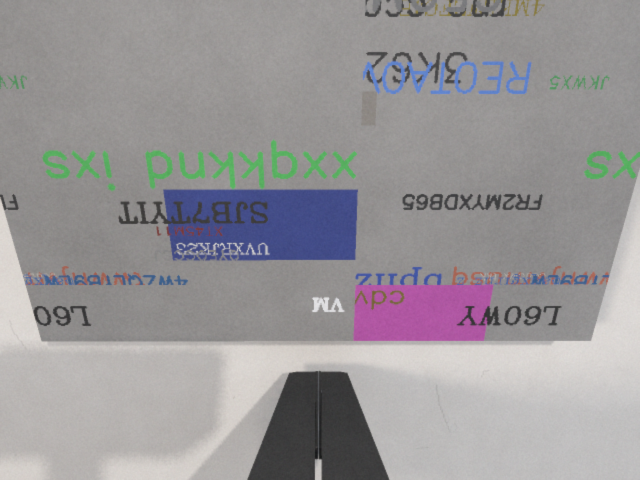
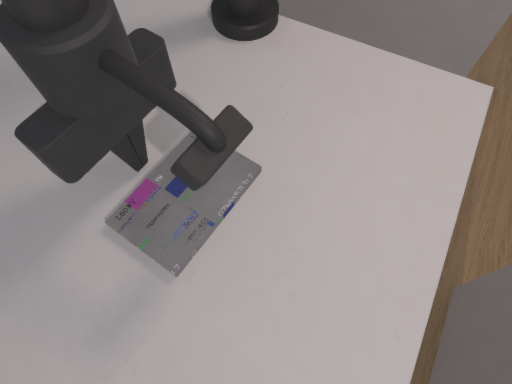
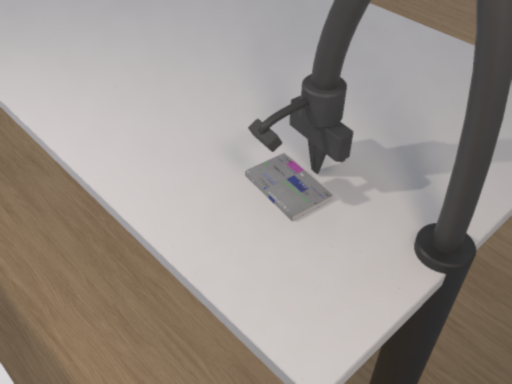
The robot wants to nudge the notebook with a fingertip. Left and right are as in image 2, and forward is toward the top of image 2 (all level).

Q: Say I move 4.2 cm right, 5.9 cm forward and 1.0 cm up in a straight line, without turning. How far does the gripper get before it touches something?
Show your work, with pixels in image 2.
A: Path of the gripper's tip: [141, 166] to [184, 115]
Height above the table: 0.5 cm to 1.5 cm
Nothing is in the way.
Answer: All the way
